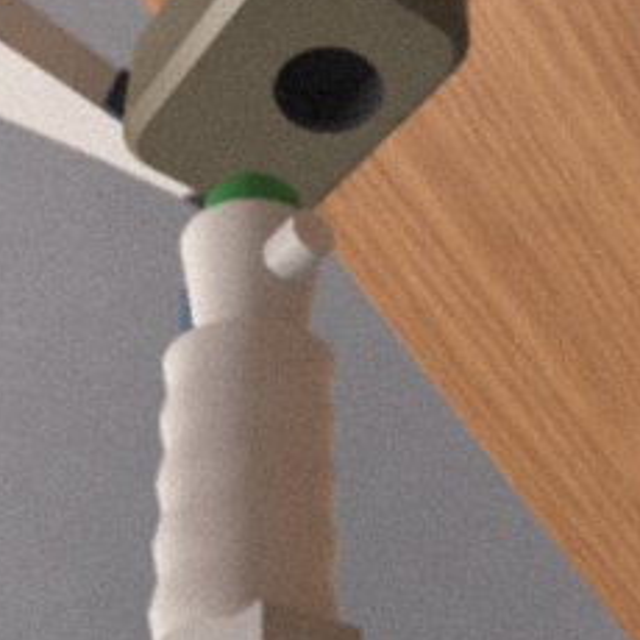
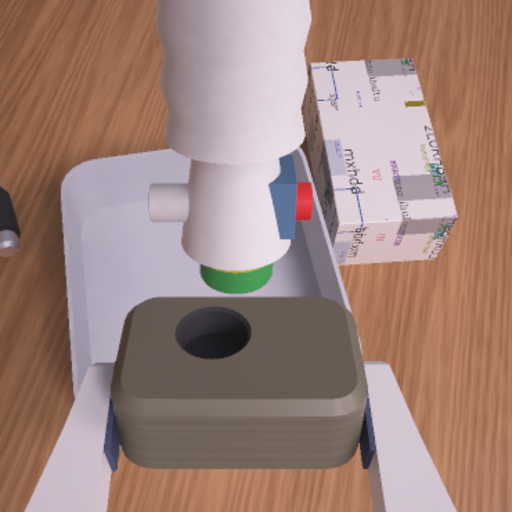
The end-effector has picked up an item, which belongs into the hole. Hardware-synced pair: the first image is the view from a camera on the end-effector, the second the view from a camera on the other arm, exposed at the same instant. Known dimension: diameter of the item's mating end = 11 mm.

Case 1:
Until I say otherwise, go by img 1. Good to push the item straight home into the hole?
Not yet. Tilt the item's back end 2° left, pivoting on its tip. Move the item 8 mm right. Then push it straight in.
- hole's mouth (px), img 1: [328, 91]
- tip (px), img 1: [253, 205]
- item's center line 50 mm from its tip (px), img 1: [245, 605]
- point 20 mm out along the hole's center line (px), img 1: [323, 218]
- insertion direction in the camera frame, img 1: [0.06, -0.88, 0.47]
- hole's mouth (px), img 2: [213, 331]
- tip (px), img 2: [236, 273]
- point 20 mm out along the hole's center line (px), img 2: [209, 239]
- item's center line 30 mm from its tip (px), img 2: [233, 76]
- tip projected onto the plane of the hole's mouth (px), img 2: [236, 359]
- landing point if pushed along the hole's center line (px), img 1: [262, 88]
